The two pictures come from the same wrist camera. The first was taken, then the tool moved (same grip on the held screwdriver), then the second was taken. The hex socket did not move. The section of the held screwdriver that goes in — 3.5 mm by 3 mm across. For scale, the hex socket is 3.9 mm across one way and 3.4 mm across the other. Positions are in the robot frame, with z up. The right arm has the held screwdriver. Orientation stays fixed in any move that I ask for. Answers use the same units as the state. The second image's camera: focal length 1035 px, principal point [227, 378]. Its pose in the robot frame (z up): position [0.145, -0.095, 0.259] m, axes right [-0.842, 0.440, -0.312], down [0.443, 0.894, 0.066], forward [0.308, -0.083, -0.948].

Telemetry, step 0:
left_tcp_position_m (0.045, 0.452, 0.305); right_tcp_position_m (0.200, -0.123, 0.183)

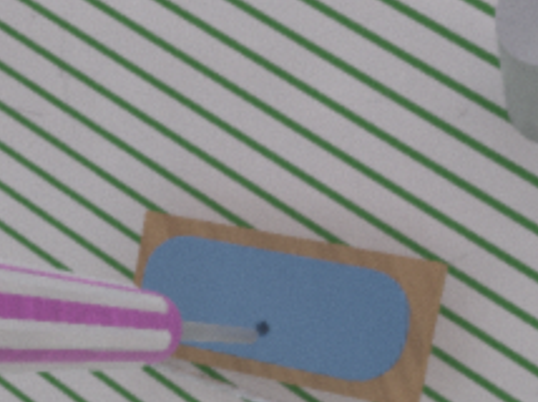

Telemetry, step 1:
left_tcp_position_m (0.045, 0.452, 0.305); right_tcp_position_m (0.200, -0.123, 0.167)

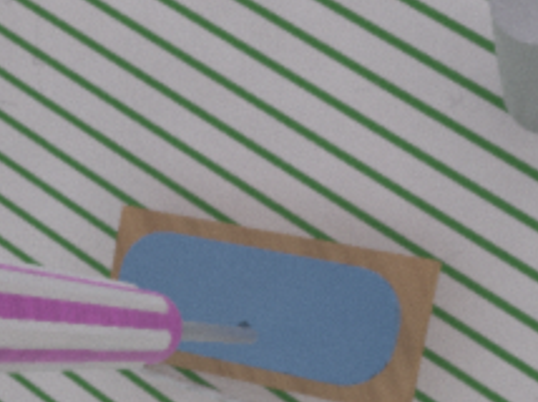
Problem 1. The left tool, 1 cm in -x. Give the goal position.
(0.035, 0.452, 0.305)

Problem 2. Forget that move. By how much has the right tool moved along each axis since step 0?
(0.000, 0.000, -0.016)
